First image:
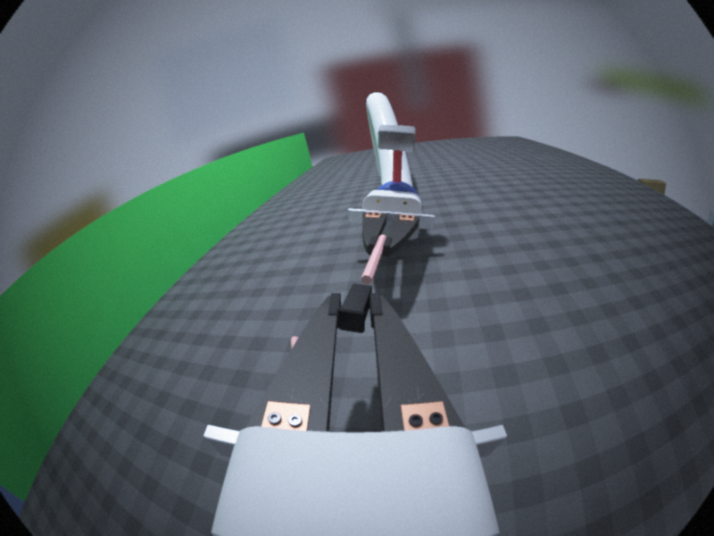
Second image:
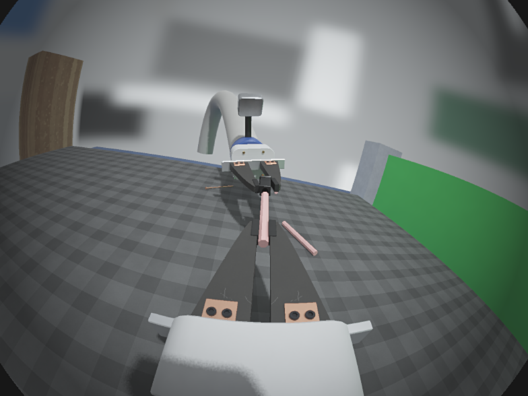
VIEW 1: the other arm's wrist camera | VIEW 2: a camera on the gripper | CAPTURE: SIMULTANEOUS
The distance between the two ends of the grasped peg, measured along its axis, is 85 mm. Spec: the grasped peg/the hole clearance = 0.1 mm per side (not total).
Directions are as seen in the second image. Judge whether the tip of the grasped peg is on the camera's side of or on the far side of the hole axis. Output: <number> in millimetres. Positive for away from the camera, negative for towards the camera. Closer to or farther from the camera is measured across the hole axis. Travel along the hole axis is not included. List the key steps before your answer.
The second image: tip at (264,195), hole at (265,191)
The first image: tip at (366,279), hole at (362,292)
Let g be the gap along the axis, d the offset away from the second image's camera, and s the offset to the right in the second image
s ≈ -0.1 mm
In the second image it looks 4.4 mm out along the axis: 0.42 g + 0.91 d = 4.4
In the first image it looks 9.7 mm out along the axis: 0.57 g - 0.79 d - 0.24 s = 9.7
Solving: g = 14.4 mm, d = -1.8 mm
=> -1.8
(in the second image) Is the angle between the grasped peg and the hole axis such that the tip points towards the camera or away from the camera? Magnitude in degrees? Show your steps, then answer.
If it were straight, the grasped peg would be seen about 26° from end-on
It's seen about 26° from end-on
Its tail end leans 26 - 26 = 0°
=> 0 deg
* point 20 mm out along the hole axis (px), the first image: (367,278)
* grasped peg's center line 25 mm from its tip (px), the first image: (372,264)
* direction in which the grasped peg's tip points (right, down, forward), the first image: [-0.23, 0.43, -0.87]
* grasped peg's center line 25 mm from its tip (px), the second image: (264,205)
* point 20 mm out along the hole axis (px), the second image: (264,198)
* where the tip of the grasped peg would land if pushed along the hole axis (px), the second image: (265,189)
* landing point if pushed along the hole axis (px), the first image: (362,290)
